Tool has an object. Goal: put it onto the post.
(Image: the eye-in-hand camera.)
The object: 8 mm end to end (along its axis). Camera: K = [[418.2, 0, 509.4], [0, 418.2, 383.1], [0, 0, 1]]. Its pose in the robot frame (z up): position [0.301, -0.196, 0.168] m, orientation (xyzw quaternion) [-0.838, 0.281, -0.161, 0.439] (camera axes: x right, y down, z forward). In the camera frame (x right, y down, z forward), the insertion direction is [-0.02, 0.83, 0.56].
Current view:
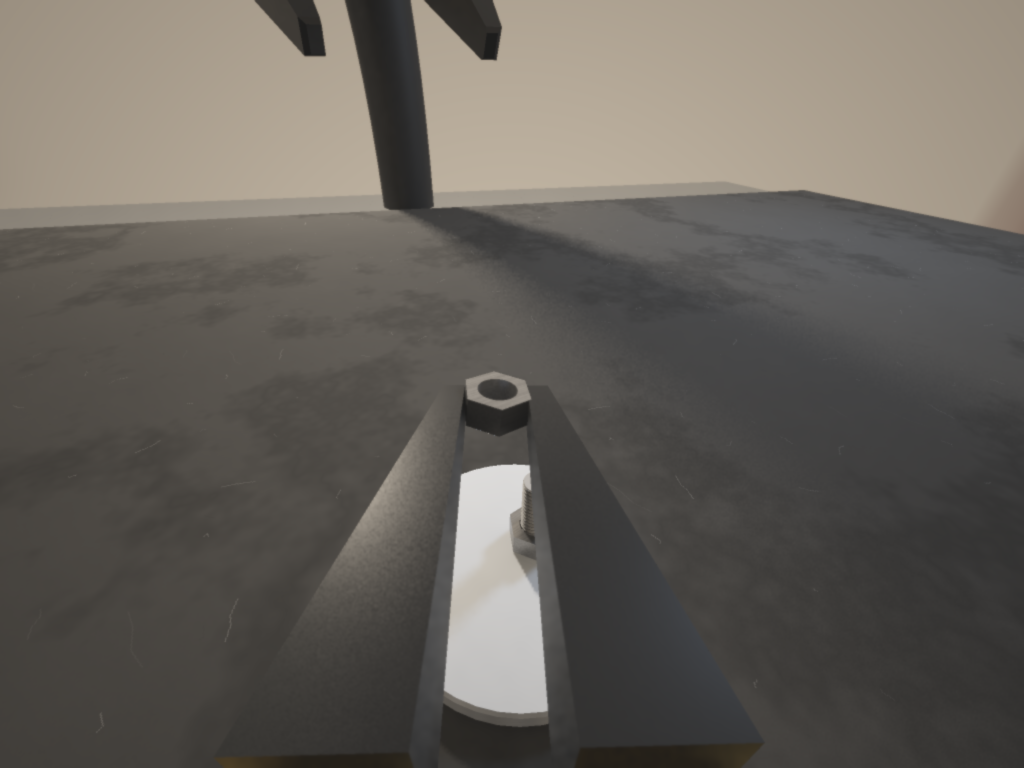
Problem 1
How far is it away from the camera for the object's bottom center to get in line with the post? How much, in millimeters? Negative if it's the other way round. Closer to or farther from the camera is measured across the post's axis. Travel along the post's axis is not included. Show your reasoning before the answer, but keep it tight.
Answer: Bottom at (495, 416), post at (538, 481)
Gap along the axis ≈ 29.3 mm
Pushed straight on, it lands at (494, 490)
Its miss has a component of 11.3 px nearer to the camera
Scale that way ≈ 2.45 px/mm
Offset = 11.3 / 2.45 = 4.6 mm
So: +4.6
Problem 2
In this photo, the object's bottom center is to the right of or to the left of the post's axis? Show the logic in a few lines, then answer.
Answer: Bottom at (495, 416), post at (538, 481)
Gap along the axis ≈ 29.3 mm
Pushed straight on, it lands at (494, 490)
Its miss has a component of 43.1 px to the left
Scale that way ≈ 3.2 px/mm
Offset = 43.1 / 3.2 = 13.5 mm
So: Left
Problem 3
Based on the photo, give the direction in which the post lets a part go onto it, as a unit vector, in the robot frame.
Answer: [0.00, 0.00, -1.00]
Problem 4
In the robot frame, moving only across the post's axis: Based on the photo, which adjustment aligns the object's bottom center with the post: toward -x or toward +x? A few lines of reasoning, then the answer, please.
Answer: Move to the right ≈ 13.5 mm, along [0.76, -0.65, 0.00]
Move further from the camera ≈ 4.6 mm, along [0.65, 0.76, 0.00]
x: 13.5 × 0.76 + 4.6 × 0.65 = 13.2 mm
So: +x
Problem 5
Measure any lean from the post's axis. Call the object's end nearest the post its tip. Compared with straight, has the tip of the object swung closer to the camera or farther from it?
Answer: closer
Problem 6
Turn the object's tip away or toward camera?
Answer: away
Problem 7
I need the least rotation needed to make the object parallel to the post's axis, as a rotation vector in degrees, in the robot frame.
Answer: [0, -5, 0]
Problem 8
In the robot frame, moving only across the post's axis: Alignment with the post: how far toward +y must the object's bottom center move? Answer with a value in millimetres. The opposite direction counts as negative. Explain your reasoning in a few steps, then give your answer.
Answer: Move to the right ≈ 13.5 mm, along [0.76, -0.65, 0.00]
Move further from the camera ≈ 4.6 mm, along [0.65, 0.76, 0.00]
y: 13.5 × -0.65 + 4.6 × 0.76 = -5.3 mm
So: -5.3
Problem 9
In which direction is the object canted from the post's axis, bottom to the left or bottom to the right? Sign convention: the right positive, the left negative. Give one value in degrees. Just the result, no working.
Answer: -4
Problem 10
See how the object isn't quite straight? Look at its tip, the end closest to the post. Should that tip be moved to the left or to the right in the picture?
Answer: Right
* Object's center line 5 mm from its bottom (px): (496, 400)
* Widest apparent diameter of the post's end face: 30 px
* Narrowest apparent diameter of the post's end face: 23 px
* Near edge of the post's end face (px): (538, 493)
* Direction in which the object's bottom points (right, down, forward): [-0.10, 0.85, 0.51]
